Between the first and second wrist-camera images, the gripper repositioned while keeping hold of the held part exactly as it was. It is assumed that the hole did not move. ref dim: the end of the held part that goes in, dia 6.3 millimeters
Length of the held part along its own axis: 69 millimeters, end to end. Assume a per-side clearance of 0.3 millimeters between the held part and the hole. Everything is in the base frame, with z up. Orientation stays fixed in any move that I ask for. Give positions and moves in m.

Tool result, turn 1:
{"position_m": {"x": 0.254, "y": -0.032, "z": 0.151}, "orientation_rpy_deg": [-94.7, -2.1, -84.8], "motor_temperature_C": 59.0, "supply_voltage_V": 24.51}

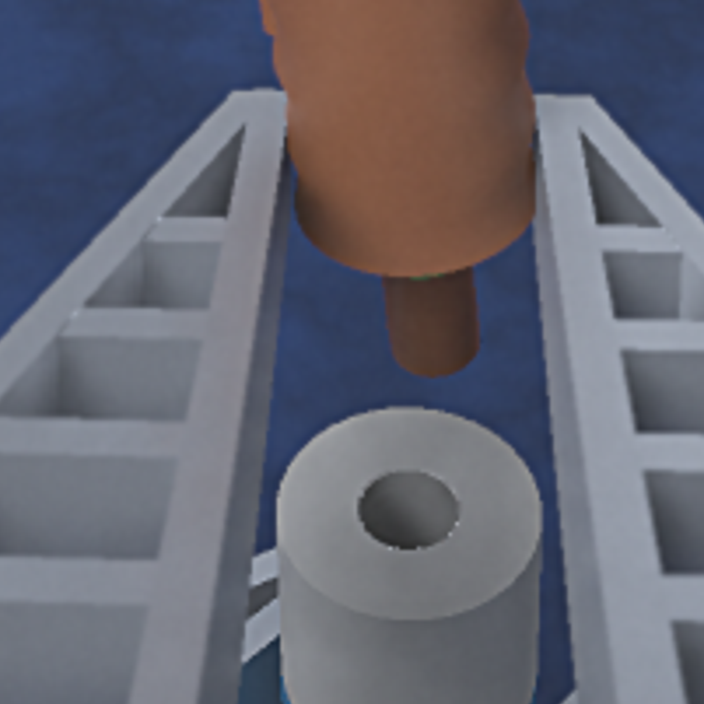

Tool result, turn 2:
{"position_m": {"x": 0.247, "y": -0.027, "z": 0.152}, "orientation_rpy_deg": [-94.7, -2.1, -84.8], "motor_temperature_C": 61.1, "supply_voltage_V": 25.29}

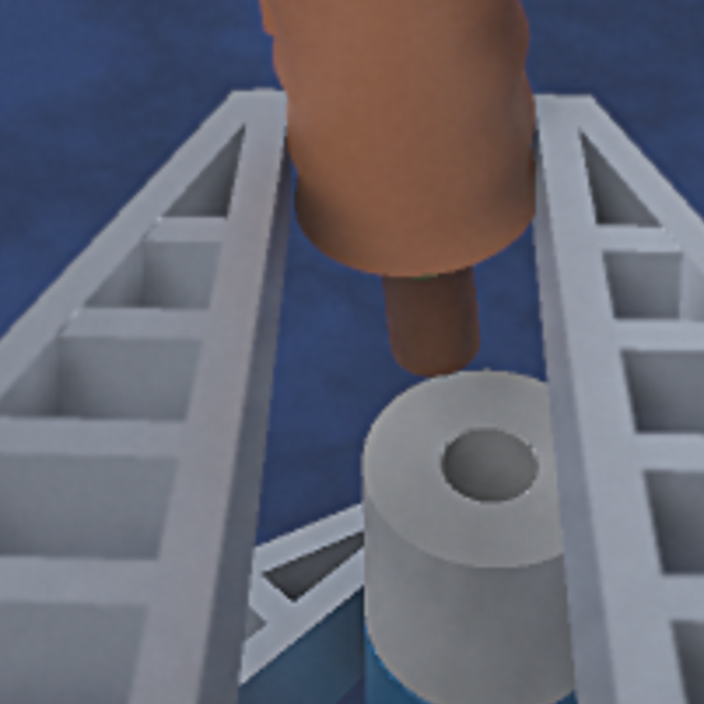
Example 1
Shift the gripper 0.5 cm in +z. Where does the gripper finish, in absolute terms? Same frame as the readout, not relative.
{"x": 0.247, "y": -0.027, "z": 0.157}

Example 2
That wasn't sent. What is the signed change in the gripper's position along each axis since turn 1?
{"x": -0.007, "y": 0.005, "z": 0.001}

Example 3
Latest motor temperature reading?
61.1 C
